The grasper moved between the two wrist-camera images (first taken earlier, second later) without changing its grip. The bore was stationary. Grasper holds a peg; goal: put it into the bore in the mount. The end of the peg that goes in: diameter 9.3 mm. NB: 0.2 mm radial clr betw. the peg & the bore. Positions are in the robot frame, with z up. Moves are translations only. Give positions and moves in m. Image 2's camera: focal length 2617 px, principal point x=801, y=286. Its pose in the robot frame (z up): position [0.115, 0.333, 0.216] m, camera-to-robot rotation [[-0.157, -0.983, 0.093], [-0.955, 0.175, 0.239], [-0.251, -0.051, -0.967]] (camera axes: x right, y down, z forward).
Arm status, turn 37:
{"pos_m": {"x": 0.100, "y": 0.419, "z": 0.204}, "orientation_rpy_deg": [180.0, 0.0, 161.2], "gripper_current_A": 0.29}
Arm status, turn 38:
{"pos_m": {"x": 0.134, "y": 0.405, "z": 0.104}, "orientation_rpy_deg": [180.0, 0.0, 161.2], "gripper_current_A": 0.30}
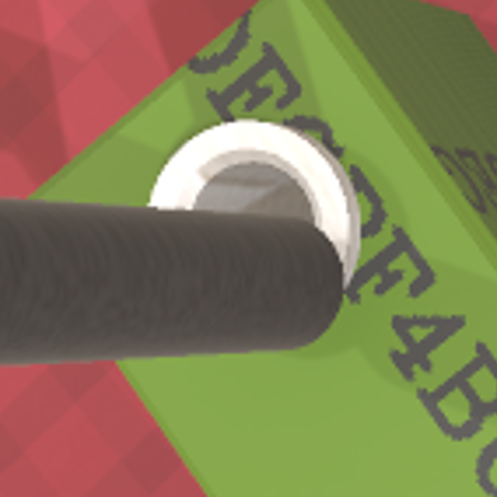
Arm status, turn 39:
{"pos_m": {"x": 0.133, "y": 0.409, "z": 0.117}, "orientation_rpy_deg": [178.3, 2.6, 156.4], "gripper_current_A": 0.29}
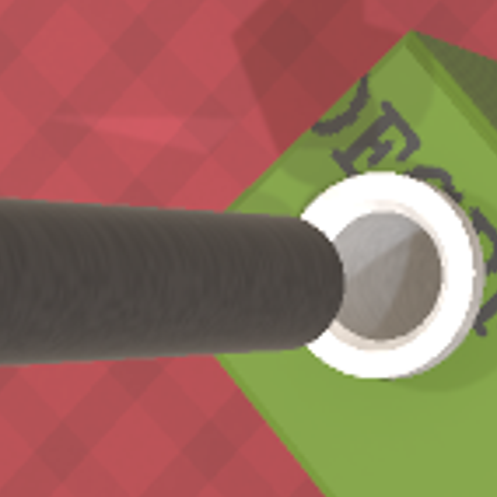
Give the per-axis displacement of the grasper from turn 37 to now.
{"x": 0.033, "y": -0.010, "z": -0.087}
